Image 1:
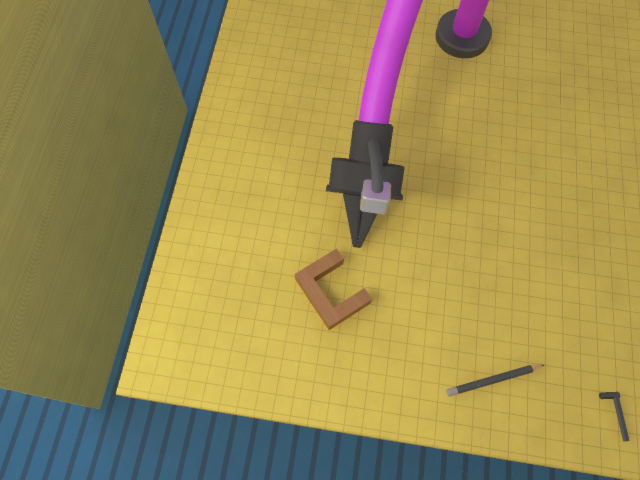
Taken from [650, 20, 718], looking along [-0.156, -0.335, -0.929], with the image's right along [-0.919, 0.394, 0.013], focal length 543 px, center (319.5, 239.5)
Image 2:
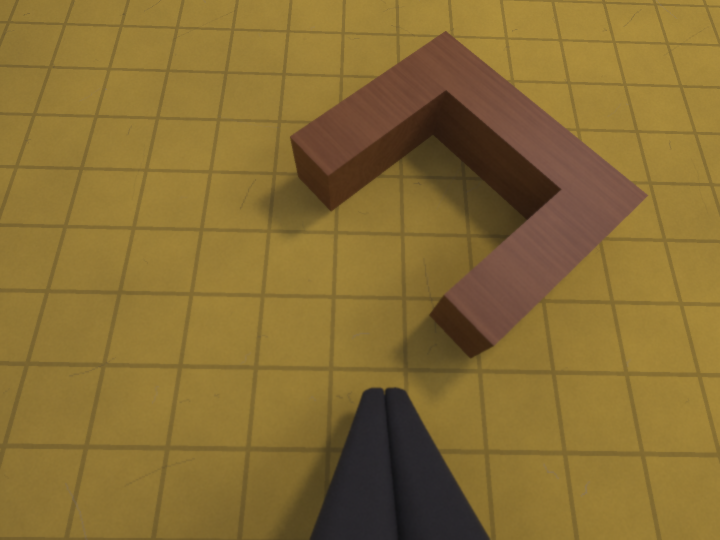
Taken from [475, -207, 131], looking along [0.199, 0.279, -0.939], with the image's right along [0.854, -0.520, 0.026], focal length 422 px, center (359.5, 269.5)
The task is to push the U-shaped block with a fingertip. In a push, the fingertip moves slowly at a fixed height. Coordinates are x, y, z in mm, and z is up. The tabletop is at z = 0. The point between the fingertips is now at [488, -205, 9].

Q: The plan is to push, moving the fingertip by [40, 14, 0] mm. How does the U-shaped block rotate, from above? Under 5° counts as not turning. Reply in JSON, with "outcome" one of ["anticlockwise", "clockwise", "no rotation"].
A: {"outcome": "anticlockwise"}
